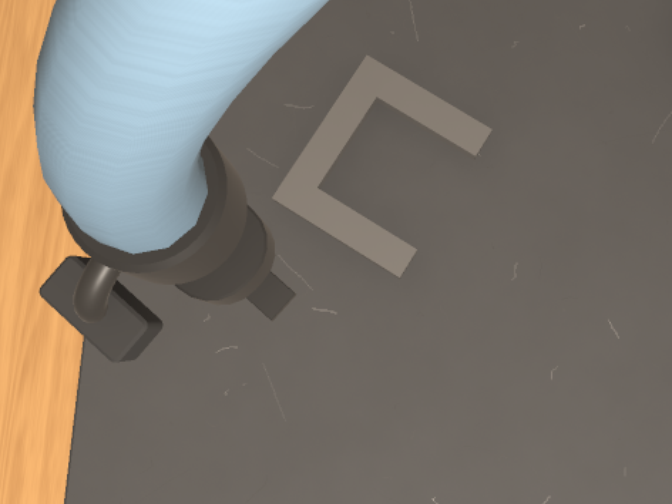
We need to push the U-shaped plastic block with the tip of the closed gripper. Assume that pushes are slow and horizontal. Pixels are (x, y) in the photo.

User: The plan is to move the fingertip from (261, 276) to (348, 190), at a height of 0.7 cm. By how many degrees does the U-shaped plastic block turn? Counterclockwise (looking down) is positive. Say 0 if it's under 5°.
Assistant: 0
